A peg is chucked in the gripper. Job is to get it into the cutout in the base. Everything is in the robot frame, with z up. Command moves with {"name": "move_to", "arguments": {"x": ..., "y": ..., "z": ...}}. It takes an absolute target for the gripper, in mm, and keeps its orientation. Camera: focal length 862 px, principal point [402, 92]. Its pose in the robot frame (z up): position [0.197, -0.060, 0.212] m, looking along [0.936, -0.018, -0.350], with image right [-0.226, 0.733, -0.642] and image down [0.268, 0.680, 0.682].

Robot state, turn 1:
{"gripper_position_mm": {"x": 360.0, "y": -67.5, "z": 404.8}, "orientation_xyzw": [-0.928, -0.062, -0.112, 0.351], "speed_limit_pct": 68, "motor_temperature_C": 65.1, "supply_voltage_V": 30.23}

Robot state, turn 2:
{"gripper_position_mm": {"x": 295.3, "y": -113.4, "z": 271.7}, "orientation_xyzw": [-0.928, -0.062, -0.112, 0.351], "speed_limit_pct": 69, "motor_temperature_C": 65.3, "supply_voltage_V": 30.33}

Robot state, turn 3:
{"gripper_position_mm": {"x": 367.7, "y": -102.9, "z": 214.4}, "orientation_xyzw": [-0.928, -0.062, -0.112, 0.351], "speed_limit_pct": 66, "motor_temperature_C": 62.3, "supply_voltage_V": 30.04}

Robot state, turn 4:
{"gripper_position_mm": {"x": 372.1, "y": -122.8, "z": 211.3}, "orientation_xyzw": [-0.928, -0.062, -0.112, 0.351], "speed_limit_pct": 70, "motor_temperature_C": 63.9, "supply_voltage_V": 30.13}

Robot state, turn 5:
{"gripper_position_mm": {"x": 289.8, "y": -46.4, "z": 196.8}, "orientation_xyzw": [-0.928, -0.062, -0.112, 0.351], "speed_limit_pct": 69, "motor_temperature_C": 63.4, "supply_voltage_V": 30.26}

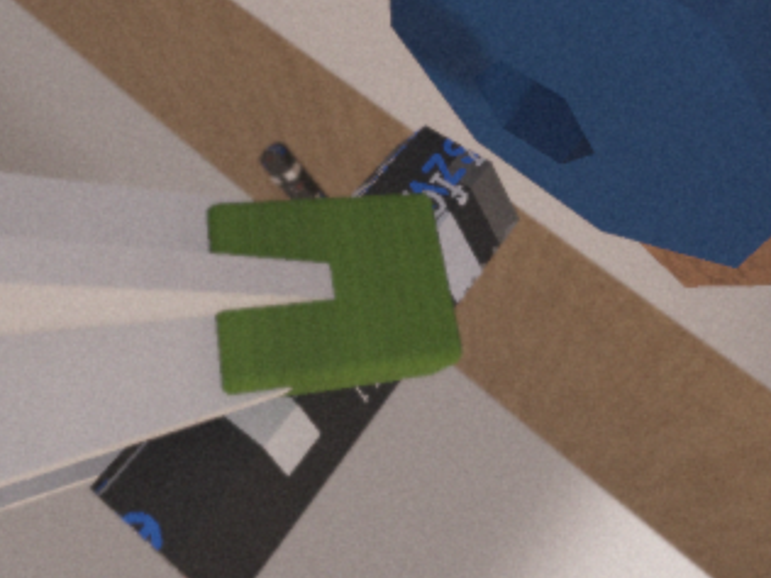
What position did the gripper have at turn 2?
{"x": 295.3, "y": -113.4, "z": 271.7}

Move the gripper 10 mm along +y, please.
{"name": "move_to", "arguments": {"x": 289.8, "y": -36.4, "z": 196.8}}

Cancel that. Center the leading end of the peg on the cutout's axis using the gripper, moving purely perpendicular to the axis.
{"name": "move_to", "arguments": {"x": 290.0, "y": -44.7, "z": 196.8}}
